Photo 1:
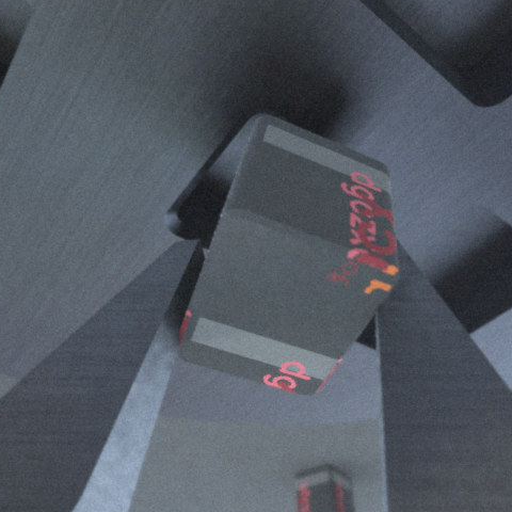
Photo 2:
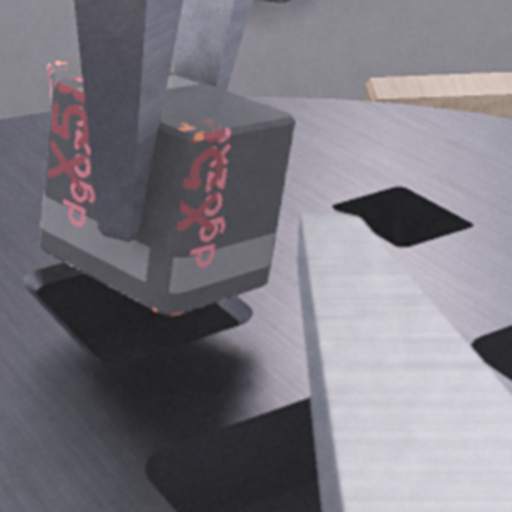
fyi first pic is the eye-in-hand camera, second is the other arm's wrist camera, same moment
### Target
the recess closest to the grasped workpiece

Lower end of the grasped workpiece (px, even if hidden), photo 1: (295, 209)
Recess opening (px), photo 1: (264, 203)
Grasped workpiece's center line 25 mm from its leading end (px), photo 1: (277, 316)
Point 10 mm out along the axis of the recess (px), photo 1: (265, 240)
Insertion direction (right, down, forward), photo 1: [-0.11, -0.73, 0.67]
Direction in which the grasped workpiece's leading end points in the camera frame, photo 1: [0.03, -0.65, 0.76]
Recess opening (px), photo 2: (133, 296)
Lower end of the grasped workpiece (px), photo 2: (152, 266)
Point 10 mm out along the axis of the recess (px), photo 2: (130, 239)
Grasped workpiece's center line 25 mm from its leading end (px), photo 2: (172, 103)
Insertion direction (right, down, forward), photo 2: [0.06, 0.88, 0.47]
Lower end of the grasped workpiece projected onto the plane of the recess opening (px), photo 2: (155, 318)
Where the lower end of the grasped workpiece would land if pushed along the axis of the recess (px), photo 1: (292, 176)
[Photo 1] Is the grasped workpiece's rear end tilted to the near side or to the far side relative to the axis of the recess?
Near side
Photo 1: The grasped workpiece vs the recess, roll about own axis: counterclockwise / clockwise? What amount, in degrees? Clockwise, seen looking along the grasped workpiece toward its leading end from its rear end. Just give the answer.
Counterclockwise, 17°
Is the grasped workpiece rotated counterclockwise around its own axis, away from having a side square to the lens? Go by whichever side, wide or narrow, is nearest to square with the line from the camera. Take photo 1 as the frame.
No
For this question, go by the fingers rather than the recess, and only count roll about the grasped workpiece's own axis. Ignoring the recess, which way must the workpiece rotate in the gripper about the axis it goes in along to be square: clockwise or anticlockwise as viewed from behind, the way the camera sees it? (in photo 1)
anticlockwise
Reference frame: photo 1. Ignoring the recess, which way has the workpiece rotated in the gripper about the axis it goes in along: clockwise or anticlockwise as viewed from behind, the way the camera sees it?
clockwise
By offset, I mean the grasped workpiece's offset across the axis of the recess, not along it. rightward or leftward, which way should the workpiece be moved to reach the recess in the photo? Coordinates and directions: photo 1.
leftward
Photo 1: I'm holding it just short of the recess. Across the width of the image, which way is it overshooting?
To the right.
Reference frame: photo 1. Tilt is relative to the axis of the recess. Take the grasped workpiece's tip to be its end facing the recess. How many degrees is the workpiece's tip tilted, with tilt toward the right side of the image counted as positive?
8°
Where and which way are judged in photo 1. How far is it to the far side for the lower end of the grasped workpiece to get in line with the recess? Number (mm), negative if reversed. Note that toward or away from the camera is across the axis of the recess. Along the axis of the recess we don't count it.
5.9
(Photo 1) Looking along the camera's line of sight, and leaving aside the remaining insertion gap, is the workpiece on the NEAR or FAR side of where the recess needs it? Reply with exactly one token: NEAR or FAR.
NEAR
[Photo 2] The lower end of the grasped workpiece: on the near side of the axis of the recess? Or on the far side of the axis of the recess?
Near side
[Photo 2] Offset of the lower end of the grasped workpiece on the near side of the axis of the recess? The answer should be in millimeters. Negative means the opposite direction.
7.4
